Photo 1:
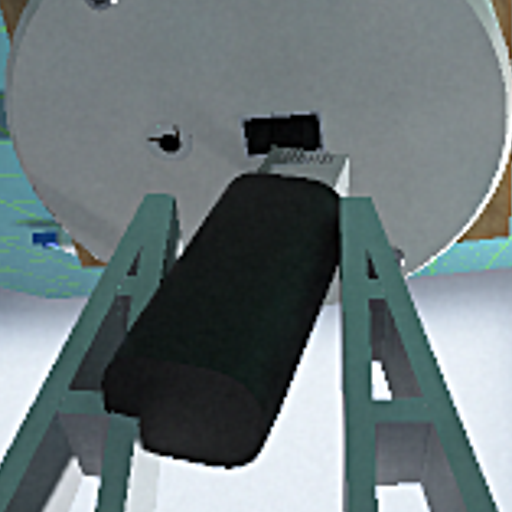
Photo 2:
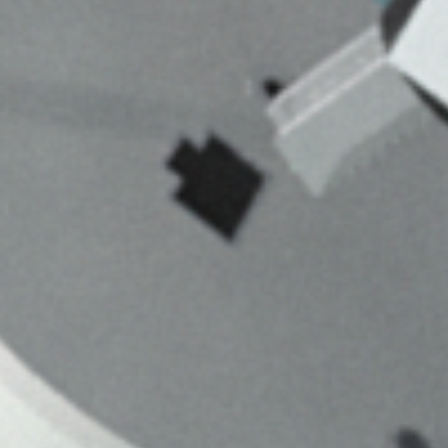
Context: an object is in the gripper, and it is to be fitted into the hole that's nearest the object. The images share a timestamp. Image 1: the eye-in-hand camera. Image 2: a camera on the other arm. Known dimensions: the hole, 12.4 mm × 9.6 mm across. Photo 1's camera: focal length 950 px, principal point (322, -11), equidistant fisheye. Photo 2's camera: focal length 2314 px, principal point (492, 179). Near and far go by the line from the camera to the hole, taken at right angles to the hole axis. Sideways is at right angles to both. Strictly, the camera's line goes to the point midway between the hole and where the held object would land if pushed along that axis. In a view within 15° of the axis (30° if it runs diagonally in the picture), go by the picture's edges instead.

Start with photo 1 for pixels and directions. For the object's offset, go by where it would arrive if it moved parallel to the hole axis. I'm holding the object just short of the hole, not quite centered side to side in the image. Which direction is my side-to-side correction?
Leftward.

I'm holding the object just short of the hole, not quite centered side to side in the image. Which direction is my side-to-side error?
Rightward.

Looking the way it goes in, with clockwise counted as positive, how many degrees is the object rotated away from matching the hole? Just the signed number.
+5.8

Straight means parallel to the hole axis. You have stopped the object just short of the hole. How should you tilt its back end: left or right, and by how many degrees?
Right, 13.4°

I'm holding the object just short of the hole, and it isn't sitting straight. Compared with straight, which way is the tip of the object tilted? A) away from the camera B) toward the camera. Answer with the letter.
A

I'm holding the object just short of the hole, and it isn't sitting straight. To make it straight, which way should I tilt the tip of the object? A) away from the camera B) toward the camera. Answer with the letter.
B

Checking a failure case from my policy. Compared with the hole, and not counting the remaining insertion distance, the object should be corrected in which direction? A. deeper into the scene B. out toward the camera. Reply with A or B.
A

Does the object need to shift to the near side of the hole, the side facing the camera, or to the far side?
far

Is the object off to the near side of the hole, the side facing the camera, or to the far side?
near
